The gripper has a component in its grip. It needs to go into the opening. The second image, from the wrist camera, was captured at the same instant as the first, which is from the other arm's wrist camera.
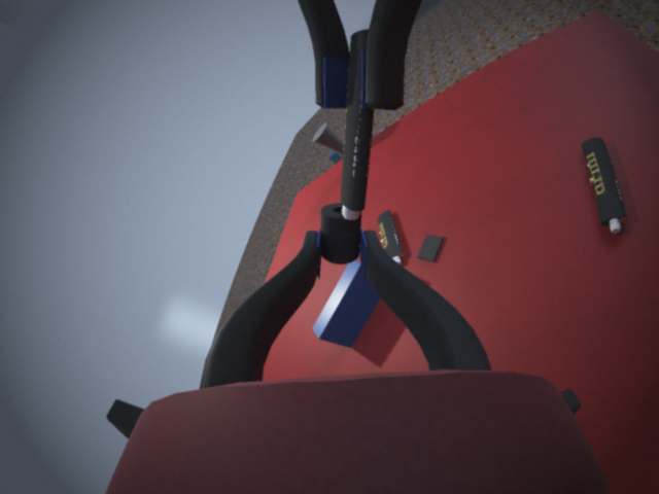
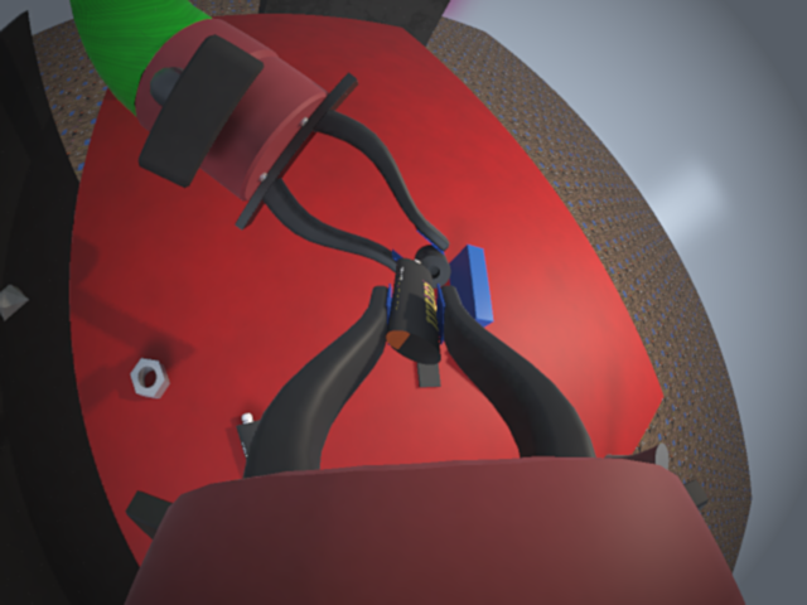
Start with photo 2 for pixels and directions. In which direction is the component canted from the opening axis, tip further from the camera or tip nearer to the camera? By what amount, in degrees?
Nearer, 3°
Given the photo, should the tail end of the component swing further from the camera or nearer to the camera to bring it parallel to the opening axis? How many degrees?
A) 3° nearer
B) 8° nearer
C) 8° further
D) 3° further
A
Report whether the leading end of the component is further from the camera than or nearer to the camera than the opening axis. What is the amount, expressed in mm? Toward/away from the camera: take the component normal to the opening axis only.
Nearer, 5.5 mm
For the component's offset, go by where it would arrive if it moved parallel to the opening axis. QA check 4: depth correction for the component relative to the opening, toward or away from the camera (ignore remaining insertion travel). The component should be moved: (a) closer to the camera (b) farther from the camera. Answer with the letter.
b
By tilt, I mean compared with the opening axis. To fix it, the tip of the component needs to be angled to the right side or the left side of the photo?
It needs to be angled to the left side.
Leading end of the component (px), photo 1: (350, 217)
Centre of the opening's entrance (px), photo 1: (341, 209)
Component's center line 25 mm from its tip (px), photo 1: (356, 157)
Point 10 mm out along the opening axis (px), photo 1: (341, 188)
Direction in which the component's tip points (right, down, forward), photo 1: [-0.05, 0.87, 0.48]
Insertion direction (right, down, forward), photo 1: [0.00, 0.87, 0.50]
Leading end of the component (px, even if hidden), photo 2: (414, 265)
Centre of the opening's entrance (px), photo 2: (433, 272)
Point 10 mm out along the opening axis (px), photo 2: (434, 279)
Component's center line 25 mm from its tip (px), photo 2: (414, 285)
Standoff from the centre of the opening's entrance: 0.7 mm
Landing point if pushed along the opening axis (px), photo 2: (414, 265)
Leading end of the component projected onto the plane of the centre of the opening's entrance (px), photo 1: (350, 218)
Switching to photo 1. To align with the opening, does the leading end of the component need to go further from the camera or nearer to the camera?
Further
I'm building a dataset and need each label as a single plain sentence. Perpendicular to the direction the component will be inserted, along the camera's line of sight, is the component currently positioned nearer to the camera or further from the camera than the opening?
It is positioned nearer to the camera.
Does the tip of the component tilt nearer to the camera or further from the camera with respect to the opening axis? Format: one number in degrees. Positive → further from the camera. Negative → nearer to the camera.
-1
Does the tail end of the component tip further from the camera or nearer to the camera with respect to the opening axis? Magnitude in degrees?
Further, 1°
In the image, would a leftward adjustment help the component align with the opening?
Yes
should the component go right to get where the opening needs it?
no
